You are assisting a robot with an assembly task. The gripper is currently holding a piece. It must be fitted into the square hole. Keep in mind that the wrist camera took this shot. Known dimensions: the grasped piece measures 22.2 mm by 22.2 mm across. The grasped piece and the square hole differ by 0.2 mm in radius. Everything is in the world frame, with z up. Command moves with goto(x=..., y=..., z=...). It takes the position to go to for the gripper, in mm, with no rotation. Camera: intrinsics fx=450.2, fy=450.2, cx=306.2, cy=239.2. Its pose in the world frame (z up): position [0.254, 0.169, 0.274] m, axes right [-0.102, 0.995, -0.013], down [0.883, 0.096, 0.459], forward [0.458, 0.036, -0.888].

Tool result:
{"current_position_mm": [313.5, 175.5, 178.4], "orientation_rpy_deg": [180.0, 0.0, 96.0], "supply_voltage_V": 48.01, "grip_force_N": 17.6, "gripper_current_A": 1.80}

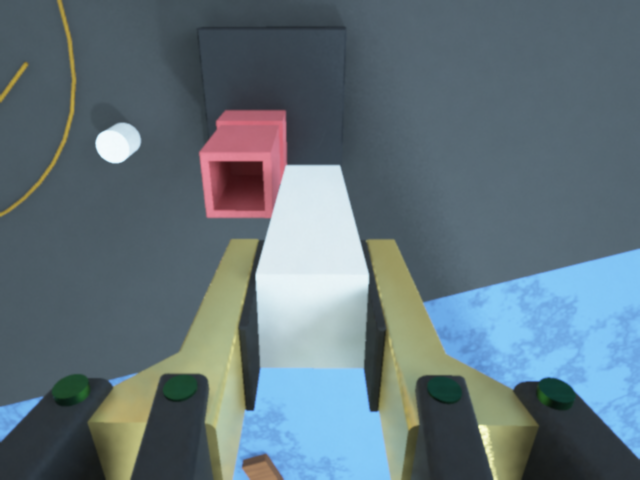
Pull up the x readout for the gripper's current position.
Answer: 313.5
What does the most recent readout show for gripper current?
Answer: 1.80 A
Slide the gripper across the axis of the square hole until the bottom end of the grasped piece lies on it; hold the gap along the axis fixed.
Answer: goto(x=315.8, y=143.3, z=178.4)
